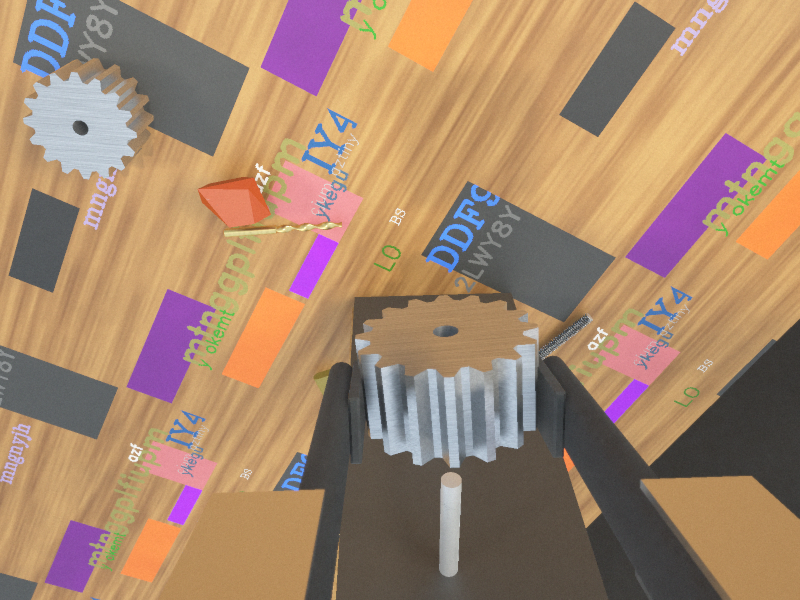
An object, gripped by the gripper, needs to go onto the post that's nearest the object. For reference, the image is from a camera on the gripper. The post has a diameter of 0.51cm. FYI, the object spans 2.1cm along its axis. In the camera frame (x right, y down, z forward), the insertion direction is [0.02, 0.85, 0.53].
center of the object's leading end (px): (451, 413)
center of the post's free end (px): (451, 479)
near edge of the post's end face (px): (451, 487)
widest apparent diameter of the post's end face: 21 px
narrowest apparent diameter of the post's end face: 16 px
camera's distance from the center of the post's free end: 16.9 cm
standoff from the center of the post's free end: 22.2 mm
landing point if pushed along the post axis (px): (449, 482)
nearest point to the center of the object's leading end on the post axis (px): (453, 410)
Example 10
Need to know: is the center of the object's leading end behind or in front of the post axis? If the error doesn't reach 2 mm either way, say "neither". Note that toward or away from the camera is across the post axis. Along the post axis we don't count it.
neither
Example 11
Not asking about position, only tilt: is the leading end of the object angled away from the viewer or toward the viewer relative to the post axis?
toward
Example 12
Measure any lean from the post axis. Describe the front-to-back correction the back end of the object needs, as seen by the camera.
Leaning toward the camera
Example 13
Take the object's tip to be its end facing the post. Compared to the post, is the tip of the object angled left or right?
Right.
